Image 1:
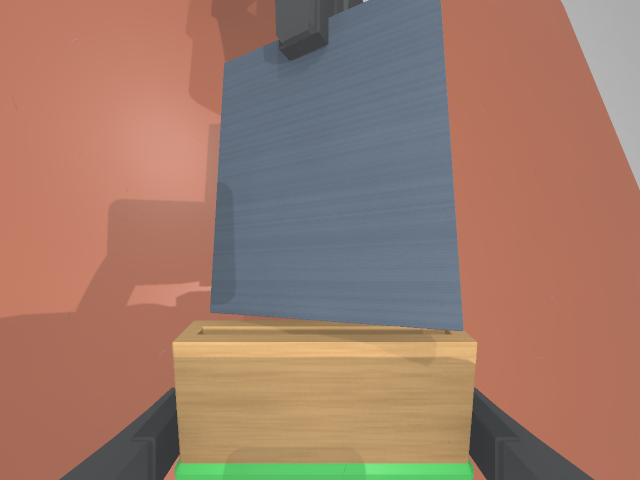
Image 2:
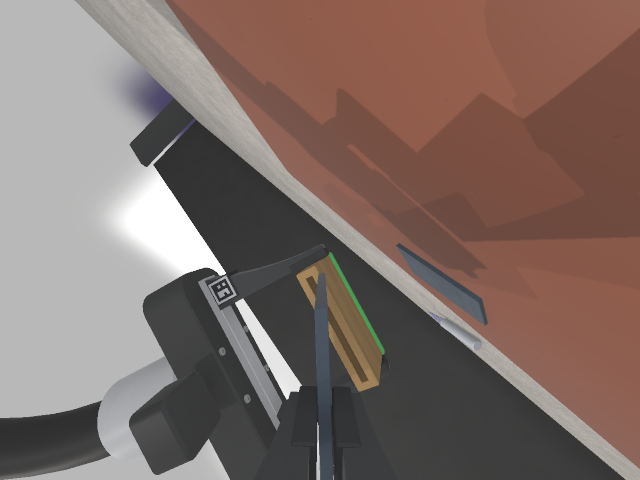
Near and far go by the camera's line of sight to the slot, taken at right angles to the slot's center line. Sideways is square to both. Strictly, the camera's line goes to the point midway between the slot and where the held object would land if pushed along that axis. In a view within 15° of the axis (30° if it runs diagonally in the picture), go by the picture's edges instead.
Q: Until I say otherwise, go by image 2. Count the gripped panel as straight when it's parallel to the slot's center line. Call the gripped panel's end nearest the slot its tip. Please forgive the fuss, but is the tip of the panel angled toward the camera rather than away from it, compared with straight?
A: No

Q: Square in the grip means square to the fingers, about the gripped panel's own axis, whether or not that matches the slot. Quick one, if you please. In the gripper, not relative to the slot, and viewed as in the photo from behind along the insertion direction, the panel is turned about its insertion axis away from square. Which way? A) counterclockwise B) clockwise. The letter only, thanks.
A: A

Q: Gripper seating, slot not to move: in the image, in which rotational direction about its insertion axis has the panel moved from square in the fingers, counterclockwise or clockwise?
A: Counterclockwise

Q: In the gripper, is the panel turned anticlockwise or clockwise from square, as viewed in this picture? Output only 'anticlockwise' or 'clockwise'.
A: anticlockwise

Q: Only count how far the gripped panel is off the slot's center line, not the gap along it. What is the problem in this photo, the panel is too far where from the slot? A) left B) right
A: A

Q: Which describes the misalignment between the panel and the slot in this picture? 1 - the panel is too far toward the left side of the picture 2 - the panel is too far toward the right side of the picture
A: 1

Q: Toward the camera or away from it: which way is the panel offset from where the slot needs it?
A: Away

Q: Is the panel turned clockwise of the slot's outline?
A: Yes.

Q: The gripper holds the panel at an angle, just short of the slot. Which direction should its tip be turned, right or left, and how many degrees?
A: Right, 10 degrees

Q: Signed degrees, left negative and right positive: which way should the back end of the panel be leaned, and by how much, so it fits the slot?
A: -10°

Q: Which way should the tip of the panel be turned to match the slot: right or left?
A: Right
